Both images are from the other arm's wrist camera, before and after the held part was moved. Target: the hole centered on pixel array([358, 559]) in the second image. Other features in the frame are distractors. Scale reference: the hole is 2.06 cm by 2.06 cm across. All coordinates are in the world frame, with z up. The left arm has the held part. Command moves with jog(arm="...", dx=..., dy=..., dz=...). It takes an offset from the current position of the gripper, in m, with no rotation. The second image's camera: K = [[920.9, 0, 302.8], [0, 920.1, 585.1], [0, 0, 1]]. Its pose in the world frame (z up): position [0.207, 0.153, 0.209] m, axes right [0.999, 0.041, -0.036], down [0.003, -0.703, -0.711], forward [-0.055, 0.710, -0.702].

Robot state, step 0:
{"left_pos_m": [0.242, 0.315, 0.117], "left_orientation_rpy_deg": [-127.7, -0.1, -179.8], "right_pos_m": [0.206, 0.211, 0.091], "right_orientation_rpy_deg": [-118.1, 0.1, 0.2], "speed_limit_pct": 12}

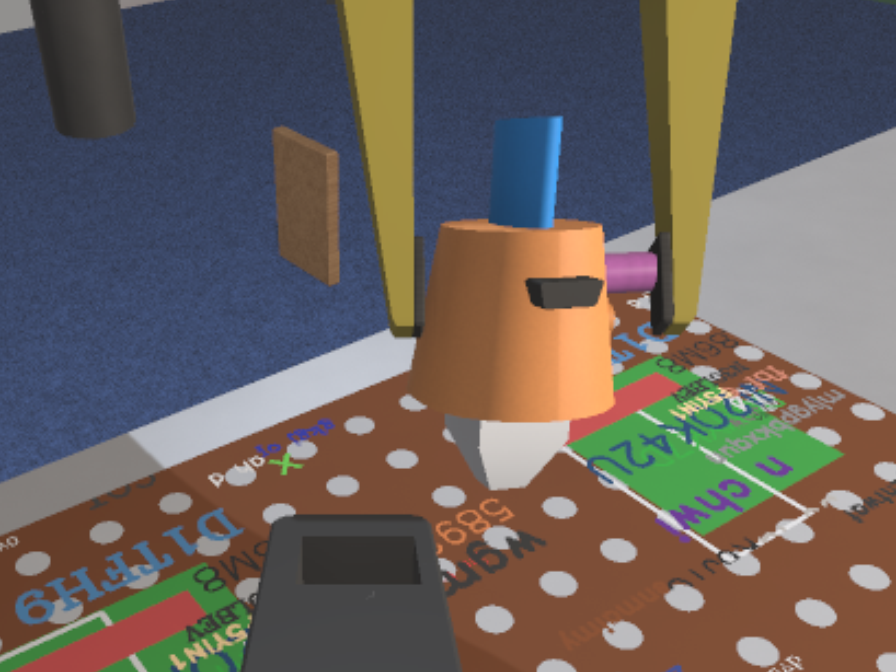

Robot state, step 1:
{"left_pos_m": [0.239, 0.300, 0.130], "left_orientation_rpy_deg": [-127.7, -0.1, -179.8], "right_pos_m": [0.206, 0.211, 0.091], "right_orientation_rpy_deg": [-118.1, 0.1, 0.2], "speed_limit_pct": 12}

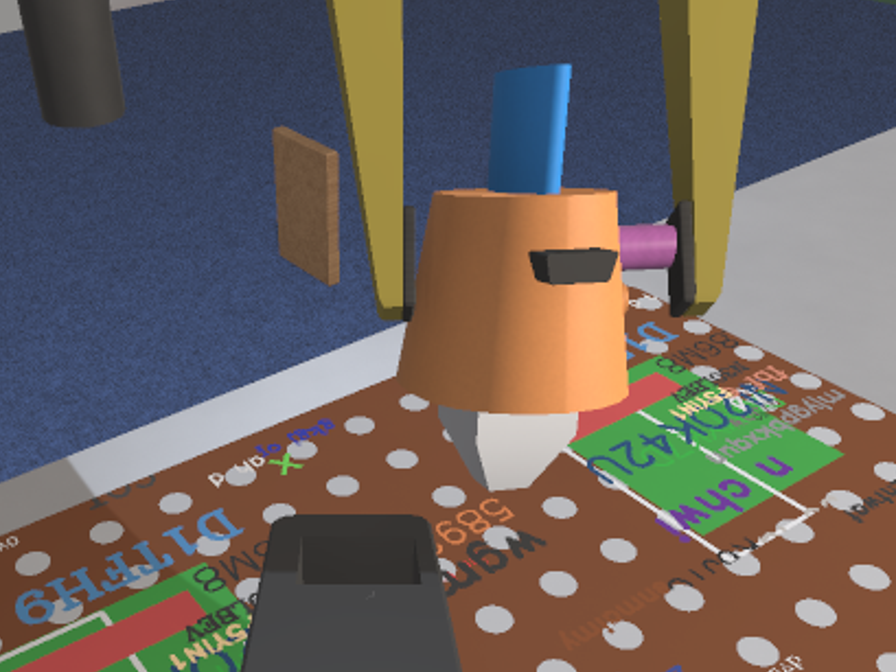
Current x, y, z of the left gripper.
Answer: [0.239, 0.300, 0.130]
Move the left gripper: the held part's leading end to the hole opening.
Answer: jog(arm="left", dx=-0.027, dy=-0.022, dz=0.001)
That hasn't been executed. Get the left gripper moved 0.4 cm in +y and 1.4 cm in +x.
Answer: jog(arm="left", dx=0.014, dy=0.004, dz=0.000)
